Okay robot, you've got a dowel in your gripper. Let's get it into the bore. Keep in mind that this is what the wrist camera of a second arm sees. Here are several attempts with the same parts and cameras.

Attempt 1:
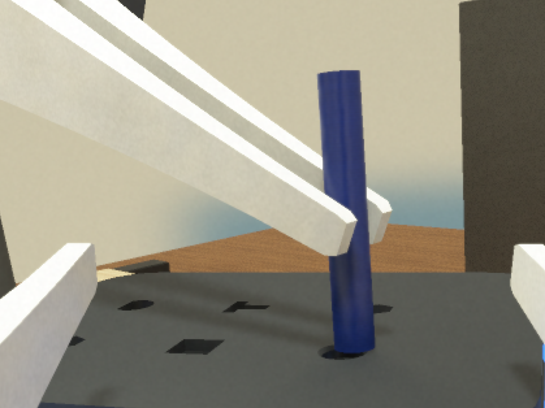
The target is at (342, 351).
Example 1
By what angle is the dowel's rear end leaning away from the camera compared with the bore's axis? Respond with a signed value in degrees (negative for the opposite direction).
3
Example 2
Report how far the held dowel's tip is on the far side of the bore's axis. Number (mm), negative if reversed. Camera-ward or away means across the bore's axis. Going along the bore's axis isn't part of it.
1
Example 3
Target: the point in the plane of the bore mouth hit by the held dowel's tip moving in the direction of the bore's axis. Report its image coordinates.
(354, 349)

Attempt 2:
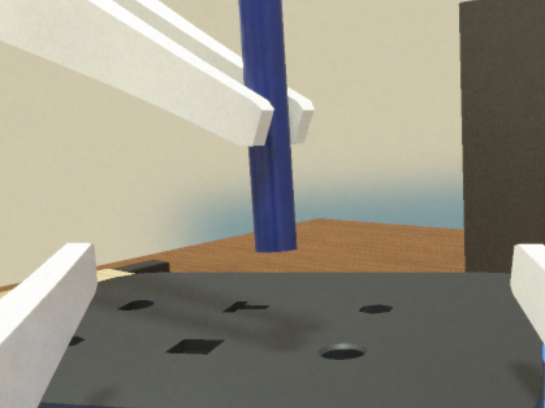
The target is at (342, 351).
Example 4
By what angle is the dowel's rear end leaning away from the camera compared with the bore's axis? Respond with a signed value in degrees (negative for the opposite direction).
5
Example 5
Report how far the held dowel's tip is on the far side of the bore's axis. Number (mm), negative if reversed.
0
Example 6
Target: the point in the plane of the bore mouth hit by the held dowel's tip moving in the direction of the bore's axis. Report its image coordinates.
(284, 354)

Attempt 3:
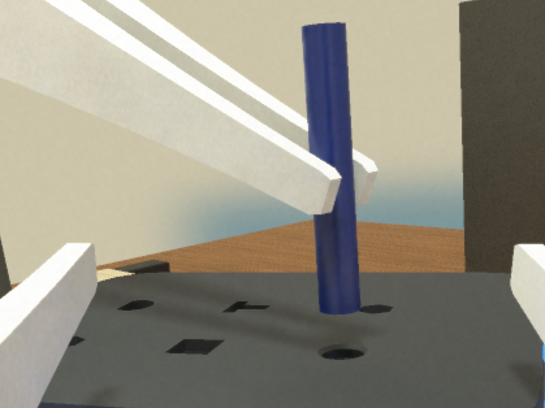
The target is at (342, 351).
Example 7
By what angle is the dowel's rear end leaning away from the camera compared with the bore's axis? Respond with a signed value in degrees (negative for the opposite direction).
0
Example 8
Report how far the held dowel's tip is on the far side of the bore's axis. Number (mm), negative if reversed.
0
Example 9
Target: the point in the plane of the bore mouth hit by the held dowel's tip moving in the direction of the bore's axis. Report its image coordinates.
(342, 351)

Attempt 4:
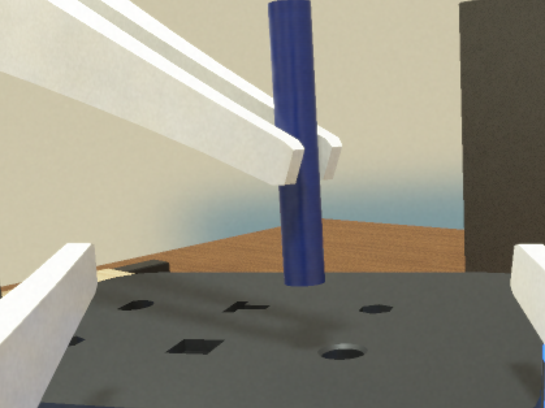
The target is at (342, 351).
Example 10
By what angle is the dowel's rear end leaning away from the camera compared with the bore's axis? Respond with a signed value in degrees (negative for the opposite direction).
3
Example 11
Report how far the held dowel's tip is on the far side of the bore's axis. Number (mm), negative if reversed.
2
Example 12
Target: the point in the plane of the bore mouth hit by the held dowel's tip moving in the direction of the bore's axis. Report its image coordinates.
(309, 348)

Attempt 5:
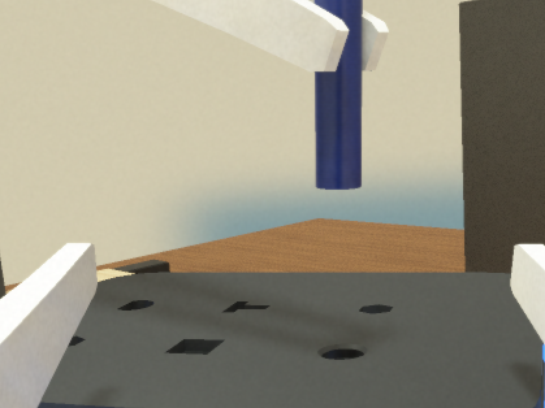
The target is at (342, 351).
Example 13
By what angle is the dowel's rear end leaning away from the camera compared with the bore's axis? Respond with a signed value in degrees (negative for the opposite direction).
-2
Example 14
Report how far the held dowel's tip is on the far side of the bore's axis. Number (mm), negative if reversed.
-7
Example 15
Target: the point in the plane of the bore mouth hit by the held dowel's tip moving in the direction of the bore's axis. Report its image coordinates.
(348, 365)

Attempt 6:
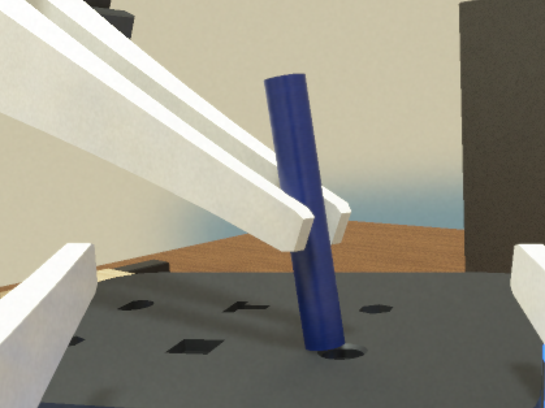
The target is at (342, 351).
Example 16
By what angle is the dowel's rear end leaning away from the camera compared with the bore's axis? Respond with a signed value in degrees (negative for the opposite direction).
4
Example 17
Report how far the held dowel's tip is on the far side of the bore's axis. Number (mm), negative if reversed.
2
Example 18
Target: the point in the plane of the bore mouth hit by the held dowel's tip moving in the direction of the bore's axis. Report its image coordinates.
(325, 348)

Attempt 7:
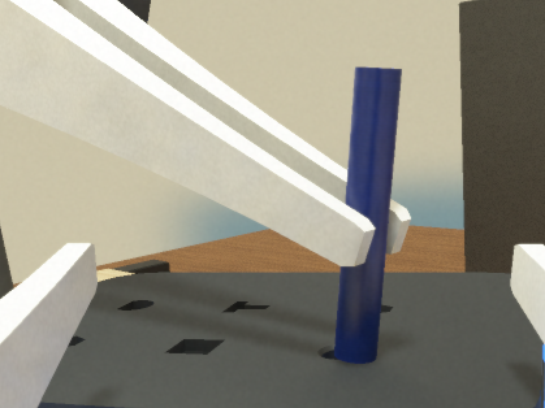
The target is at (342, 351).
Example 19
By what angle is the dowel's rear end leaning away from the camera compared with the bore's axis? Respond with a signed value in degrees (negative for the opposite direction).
-2
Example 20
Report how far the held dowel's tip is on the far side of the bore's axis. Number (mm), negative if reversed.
-4
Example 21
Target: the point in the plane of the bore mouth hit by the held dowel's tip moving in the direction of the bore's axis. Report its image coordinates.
(355, 359)

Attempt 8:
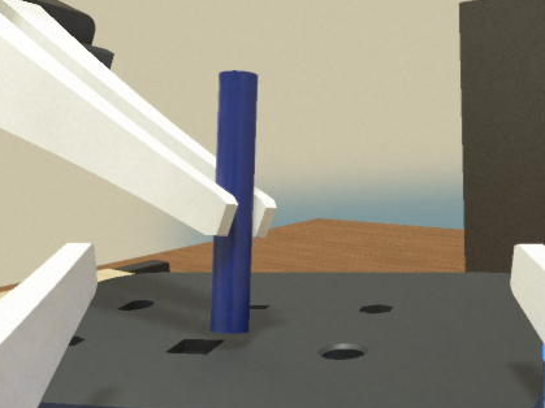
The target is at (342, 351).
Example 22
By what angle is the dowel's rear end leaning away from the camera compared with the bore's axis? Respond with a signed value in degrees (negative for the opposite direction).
10
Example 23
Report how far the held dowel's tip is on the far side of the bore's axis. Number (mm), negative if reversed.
8
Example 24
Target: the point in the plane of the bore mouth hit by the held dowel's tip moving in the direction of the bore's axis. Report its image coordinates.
(230, 345)
